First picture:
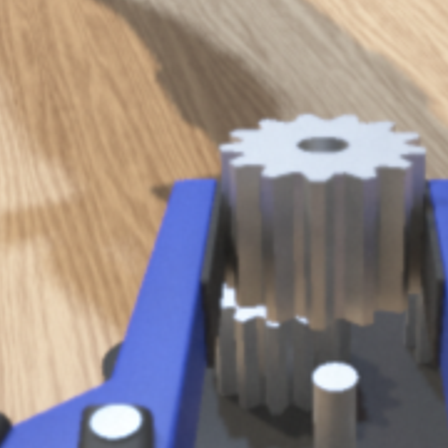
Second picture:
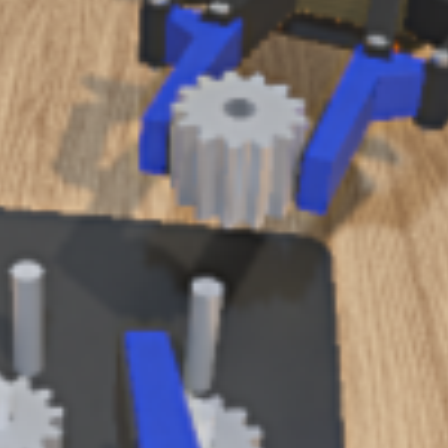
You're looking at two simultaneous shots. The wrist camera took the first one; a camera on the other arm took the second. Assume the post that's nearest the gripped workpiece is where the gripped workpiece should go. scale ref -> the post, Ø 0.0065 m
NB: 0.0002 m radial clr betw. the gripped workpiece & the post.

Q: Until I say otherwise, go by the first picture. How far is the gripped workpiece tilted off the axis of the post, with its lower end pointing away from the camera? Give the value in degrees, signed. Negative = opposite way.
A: -7
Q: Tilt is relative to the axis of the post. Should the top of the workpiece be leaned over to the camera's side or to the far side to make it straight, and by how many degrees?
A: To the camera's side, 7 degrees.
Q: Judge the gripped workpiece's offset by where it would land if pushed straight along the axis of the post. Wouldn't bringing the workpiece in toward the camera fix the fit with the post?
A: No
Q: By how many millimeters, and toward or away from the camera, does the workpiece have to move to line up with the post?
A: 7.2 mm away from the camera.
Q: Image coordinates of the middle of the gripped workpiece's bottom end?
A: (323, 283)
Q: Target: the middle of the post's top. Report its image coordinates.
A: (335, 376)
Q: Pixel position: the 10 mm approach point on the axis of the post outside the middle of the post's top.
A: (335, 322)
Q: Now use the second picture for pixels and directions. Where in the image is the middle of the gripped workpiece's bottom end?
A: (234, 187)
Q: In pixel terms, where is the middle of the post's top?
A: (207, 287)
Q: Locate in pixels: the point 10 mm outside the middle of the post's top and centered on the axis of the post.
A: (211, 249)
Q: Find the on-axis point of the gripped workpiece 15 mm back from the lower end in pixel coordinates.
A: (238, 128)
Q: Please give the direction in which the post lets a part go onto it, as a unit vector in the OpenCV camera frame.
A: [0.00, 0.74, 0.68]
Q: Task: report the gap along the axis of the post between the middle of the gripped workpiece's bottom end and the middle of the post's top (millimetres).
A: 21.3 mm
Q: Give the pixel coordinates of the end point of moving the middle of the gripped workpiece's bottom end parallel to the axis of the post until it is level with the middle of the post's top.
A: (224, 271)
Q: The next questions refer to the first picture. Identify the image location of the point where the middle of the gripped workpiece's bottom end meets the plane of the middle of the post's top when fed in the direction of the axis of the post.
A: (324, 406)
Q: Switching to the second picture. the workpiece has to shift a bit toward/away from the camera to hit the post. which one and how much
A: toward, 6.6 mm
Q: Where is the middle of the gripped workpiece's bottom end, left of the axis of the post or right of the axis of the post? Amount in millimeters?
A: right, 3.2 mm
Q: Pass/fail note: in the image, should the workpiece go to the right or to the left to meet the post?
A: To the left
